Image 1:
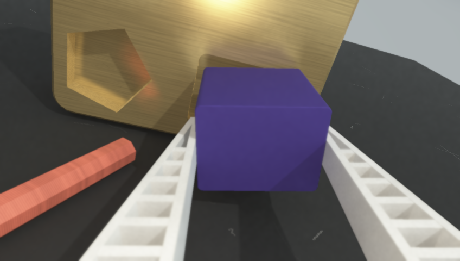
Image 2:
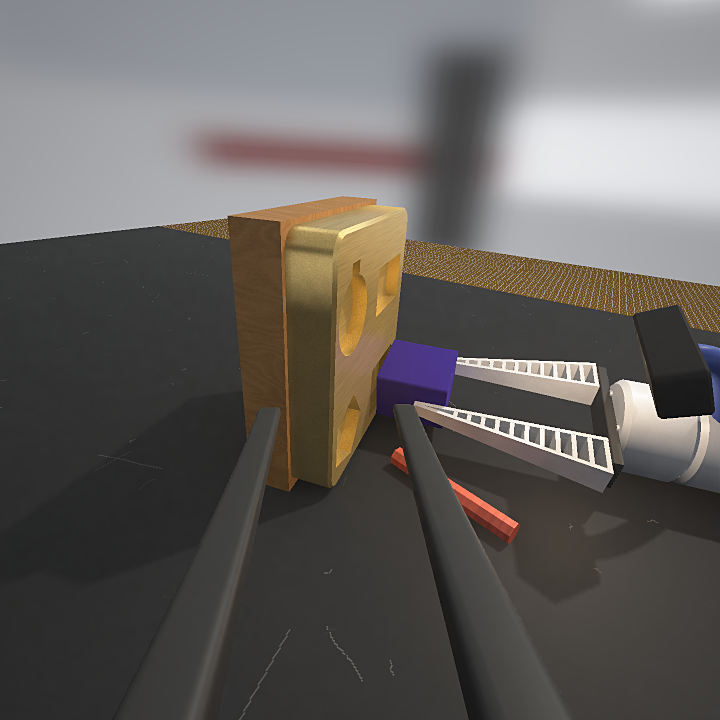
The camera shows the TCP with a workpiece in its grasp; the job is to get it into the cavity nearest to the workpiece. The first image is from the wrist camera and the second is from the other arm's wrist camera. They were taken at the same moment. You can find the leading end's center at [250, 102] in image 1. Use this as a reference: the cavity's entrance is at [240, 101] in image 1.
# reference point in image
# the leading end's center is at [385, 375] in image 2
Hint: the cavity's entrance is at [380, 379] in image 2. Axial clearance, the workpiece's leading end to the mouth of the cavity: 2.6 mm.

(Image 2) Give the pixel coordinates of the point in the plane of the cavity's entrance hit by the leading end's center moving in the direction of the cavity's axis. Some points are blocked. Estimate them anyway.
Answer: [382, 375]
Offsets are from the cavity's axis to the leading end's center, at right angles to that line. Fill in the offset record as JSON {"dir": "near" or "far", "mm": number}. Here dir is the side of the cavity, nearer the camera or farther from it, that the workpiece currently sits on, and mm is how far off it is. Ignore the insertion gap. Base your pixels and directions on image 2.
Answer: {"dir": "far", "mm": 3.8}
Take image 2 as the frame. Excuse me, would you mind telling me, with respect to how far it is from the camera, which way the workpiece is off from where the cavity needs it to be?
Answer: Too far from the camera
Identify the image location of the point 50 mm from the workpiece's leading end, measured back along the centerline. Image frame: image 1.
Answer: [260, 151]
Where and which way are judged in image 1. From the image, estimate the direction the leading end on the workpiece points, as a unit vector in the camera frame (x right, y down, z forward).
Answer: [-0.01, -0.46, 0.89]
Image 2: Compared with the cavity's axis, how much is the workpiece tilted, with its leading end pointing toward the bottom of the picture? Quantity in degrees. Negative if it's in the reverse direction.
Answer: 0
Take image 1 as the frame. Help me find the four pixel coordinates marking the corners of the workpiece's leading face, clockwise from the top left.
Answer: [203, 66], [301, 68], [292, 134], [204, 133]
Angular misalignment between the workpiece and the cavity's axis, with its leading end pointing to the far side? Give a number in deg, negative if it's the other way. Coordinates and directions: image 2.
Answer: 0
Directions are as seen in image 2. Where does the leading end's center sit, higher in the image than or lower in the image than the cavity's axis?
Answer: higher
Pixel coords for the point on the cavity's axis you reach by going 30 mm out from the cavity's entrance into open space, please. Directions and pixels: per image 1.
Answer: [243, 125]
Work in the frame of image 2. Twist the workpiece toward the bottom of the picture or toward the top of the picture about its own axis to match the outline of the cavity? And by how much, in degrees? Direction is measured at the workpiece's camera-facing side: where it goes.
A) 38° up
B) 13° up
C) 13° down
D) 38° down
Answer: B
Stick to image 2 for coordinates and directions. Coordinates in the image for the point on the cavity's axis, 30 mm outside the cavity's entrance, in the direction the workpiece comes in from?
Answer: [418, 387]
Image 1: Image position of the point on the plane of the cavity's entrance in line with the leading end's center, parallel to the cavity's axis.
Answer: [250, 100]
